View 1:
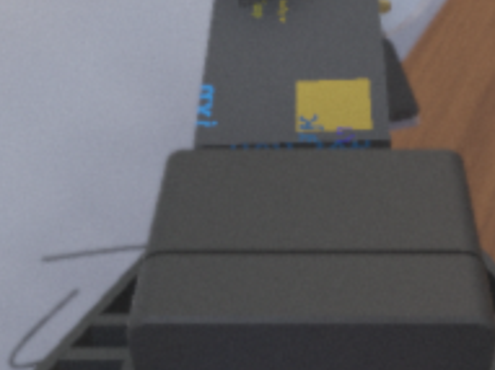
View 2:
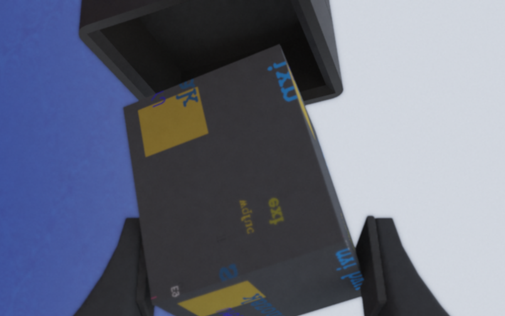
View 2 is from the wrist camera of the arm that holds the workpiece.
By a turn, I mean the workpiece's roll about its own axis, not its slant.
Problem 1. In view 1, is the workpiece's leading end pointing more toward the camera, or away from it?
toward

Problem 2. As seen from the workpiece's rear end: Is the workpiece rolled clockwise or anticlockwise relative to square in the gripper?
anticlockwise
